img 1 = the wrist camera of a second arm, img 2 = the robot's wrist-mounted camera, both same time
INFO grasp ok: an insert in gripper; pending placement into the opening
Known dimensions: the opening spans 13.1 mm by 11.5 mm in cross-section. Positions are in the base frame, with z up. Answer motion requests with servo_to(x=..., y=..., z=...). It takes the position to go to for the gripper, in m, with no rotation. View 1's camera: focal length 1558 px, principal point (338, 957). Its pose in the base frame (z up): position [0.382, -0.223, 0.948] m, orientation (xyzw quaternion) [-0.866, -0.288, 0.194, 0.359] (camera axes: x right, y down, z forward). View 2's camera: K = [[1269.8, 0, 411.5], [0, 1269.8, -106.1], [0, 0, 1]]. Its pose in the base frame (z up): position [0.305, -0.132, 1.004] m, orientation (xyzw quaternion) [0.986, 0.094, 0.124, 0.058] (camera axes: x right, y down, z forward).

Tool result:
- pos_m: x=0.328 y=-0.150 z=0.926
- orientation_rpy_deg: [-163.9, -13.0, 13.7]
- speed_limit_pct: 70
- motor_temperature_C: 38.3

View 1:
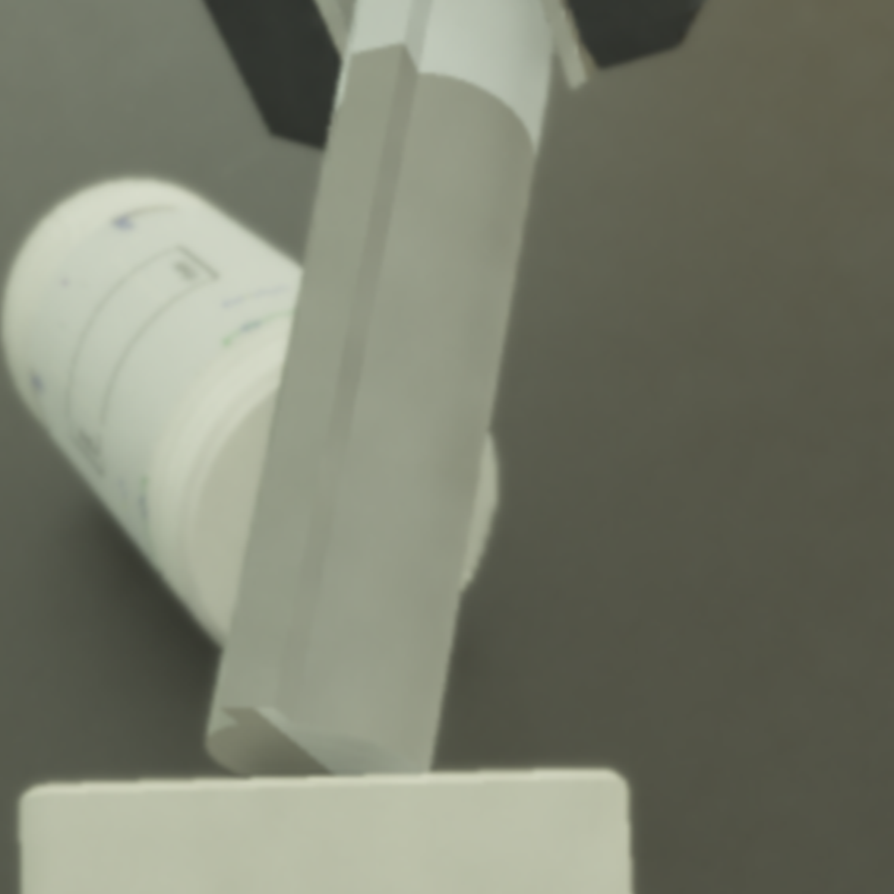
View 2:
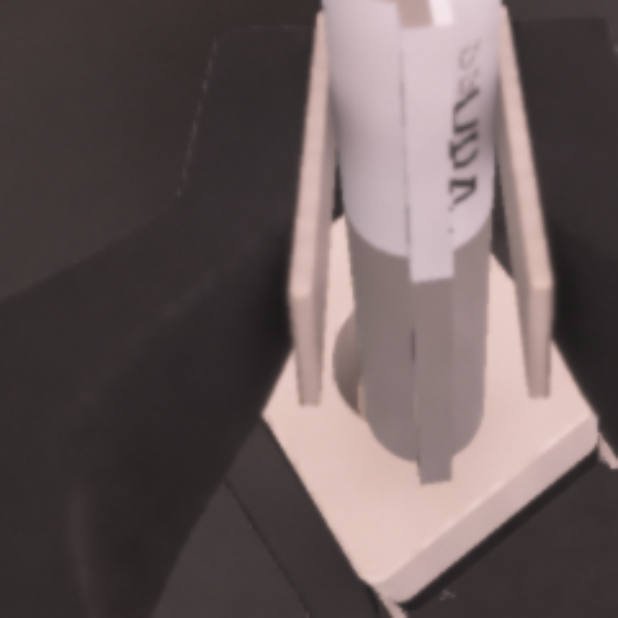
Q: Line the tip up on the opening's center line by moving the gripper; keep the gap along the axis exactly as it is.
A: servo_to(x=0.326, y=-0.147, z=0.922)
